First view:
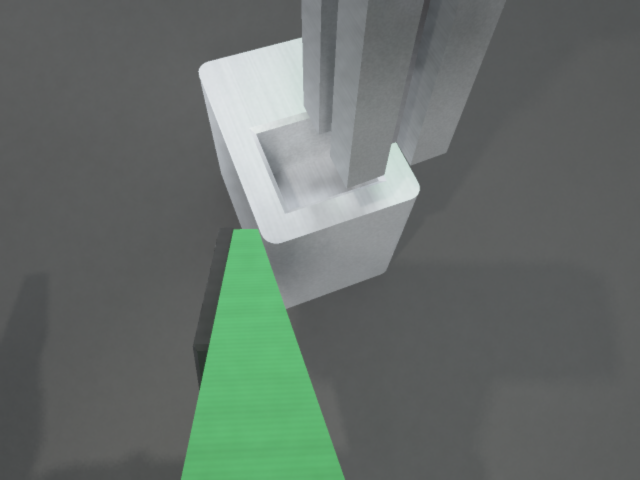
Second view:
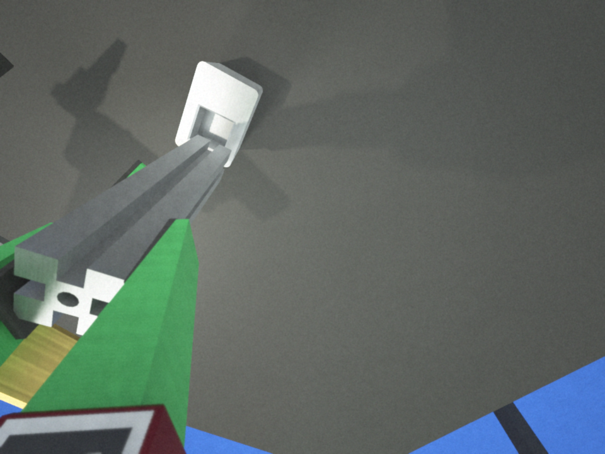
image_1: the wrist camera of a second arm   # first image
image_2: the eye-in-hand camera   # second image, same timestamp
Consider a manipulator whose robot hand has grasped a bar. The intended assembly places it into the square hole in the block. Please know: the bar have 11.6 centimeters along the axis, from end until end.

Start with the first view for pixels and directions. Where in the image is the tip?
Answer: [373, 128]

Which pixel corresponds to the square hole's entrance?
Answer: [316, 154]

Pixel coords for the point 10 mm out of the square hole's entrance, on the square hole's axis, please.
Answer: [318, 125]

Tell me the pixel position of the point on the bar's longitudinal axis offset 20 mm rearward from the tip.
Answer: [387, 46]

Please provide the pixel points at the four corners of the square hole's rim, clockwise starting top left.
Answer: [255, 130], [342, 105], [379, 178], [288, 207]

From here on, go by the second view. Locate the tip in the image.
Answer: [209, 158]

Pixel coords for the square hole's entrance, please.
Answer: [211, 131]

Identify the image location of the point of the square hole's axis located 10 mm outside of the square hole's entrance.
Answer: [207, 134]

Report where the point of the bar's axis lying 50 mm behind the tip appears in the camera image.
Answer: [179, 188]

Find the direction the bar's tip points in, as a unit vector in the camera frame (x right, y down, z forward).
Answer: [-0.03, -0.47, 0.88]

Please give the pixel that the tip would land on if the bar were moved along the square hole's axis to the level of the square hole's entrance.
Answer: [216, 150]

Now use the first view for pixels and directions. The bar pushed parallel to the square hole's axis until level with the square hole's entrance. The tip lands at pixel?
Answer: [362, 180]

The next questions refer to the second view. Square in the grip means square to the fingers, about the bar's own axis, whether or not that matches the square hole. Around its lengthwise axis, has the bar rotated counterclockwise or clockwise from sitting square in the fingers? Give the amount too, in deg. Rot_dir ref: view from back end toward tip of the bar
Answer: clockwise, 26°

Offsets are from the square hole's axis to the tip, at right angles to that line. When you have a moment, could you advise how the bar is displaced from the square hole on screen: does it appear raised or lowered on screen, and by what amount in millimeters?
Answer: Lowered, 11.8 mm

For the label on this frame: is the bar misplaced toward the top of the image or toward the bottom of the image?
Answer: Bottom

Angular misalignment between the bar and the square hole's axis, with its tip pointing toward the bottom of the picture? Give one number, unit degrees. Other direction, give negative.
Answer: +1

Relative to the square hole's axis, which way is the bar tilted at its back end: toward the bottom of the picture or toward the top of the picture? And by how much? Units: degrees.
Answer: up, 1°

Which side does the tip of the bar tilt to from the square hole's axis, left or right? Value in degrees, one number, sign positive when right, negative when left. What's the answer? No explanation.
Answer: +1
